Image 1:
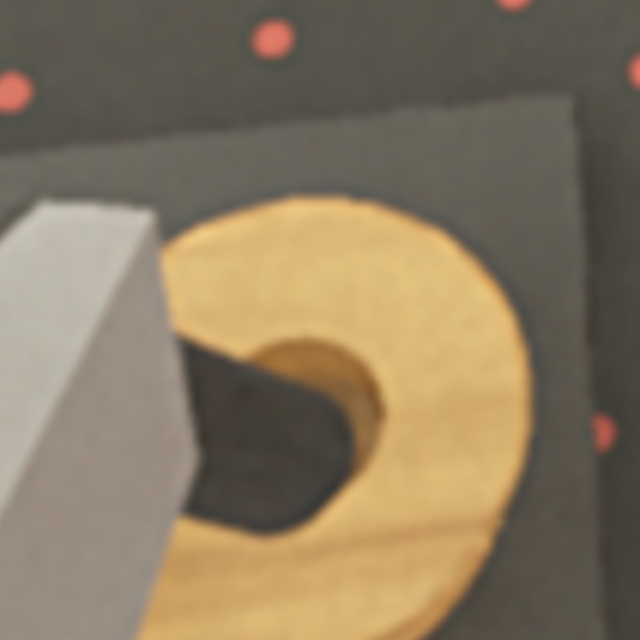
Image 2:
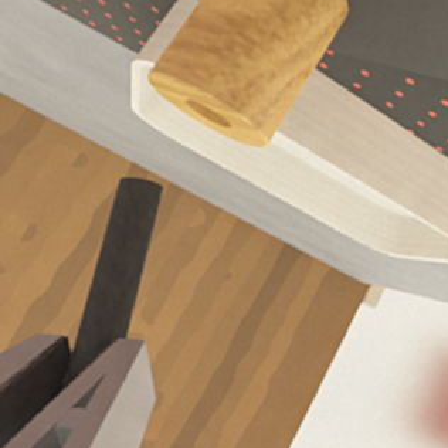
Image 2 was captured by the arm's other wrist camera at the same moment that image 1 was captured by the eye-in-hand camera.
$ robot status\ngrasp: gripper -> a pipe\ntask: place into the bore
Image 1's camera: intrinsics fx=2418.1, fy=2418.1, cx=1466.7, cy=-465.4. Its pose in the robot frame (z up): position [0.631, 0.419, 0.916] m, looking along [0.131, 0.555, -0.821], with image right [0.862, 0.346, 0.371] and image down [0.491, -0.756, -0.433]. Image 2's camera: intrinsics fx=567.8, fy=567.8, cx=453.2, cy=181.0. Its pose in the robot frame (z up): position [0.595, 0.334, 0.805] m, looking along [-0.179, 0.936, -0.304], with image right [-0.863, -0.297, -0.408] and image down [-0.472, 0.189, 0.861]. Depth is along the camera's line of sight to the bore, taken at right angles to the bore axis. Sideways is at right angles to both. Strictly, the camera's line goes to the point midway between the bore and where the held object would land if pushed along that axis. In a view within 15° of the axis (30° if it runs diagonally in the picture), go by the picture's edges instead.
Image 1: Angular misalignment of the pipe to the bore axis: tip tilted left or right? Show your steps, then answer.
Tip at [282, 461]
10 mm back along its center line: [173, 425]
If it were straight, that would be at [274, 430]
The difference has a component of 101.7 px left
At about 28.7 px/mm, that's 101.7 / 28.7 = 3.5 mm
Its tail end leans asin(3.5 / 10) = 20° that way, so its tip points right
So: right
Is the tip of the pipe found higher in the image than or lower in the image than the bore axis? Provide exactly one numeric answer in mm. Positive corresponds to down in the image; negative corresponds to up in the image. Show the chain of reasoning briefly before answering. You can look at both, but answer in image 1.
Tip at [282, 461], bore at [291, 426]
Gap along the axis ≈ 15.0 mm
Pushed straight in, it lands at [292, 499]
Its miss has a component of 74.5 px down in the image
Scale that way ≈ 23.06 px/mm
Offset = 74.5 / 23.06 = 3.2 mm
So: 3.2
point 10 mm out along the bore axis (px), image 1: [284, 396]
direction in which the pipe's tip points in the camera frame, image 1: [-0.02, 0.48, 0.88]
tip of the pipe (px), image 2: [141, 184]
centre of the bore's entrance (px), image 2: [208, 114]
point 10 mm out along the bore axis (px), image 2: [174, 165]
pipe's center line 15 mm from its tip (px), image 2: [116, 282]
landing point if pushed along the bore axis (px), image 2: [195, 103]
